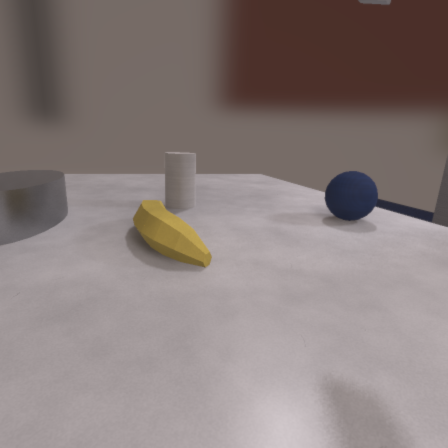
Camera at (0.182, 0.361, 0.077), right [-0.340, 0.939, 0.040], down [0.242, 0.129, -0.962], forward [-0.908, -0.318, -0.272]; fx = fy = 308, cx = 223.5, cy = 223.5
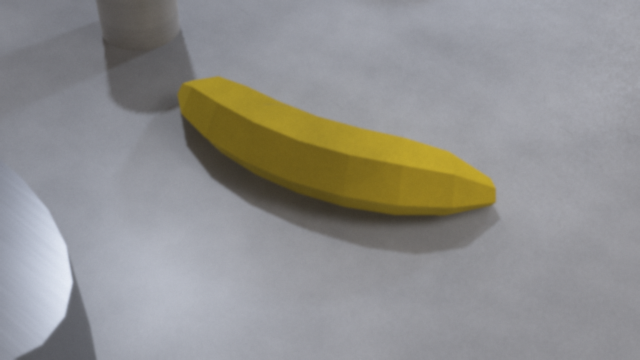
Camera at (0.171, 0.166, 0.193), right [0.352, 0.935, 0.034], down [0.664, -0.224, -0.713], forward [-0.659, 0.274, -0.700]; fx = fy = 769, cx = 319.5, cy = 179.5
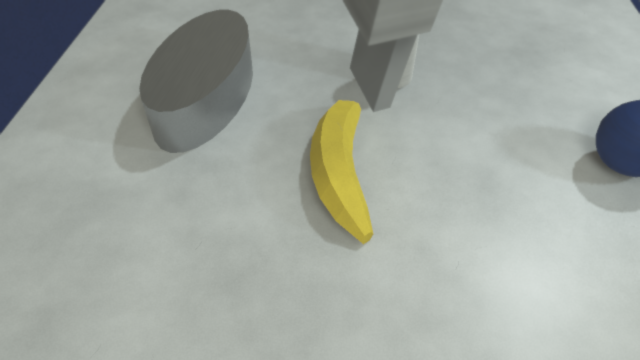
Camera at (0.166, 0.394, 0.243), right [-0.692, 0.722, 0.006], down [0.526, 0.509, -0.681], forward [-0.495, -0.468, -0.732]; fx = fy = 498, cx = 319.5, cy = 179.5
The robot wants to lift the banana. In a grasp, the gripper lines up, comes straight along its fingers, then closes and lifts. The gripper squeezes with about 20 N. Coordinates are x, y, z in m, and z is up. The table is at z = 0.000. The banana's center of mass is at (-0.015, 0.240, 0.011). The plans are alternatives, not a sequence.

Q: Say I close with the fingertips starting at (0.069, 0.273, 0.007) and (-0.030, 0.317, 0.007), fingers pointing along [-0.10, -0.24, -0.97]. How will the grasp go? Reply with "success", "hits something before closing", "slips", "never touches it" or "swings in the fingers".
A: slips

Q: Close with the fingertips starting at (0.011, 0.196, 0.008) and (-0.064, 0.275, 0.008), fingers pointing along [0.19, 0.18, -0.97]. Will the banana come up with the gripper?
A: Yes.

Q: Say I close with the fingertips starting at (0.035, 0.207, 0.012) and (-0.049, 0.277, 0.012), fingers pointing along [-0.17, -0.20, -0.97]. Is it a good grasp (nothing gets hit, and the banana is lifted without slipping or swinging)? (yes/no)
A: yes
